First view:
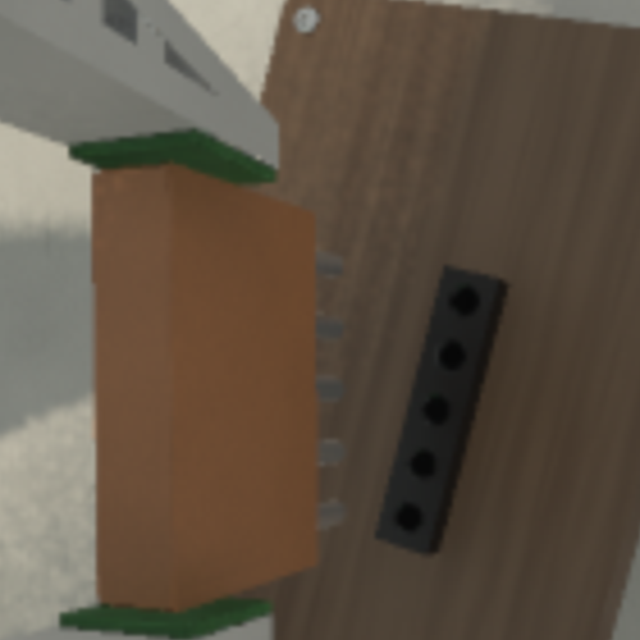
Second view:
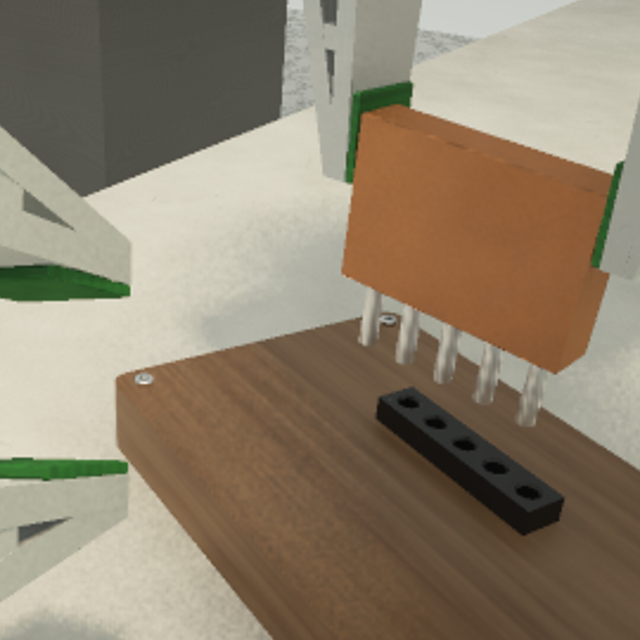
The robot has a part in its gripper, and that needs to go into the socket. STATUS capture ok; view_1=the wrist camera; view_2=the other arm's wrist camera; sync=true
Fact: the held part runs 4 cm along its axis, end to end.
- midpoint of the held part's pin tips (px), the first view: (333, 390)
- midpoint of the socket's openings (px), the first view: (435, 410)
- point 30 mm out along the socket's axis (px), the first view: (338, 403)
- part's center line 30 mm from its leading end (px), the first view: (195, 389)
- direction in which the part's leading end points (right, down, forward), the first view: [0.37, -0.02, 0.93]
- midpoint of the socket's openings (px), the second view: (465, 443)
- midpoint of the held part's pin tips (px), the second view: (442, 379)
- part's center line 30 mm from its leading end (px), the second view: (478, 210)
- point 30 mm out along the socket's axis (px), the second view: (494, 291)
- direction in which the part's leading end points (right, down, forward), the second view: [-0.09, 0.83, 0.55]
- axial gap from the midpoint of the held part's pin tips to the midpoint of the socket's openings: 1.6 cm
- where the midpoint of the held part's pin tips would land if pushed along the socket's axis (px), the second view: (429, 455)
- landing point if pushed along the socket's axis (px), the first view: (383, 395)

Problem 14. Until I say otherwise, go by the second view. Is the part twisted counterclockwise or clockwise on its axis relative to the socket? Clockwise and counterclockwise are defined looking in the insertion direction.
counterclockwise

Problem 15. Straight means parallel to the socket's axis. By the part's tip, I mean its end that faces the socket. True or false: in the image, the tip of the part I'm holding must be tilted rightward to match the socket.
True

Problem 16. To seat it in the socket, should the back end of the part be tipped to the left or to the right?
left

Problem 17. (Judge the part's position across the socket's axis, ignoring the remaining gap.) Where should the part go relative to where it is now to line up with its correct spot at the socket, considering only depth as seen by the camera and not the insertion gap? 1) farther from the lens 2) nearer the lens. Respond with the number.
1

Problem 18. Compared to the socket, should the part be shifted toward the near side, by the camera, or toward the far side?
Toward the far side, 6 mm.
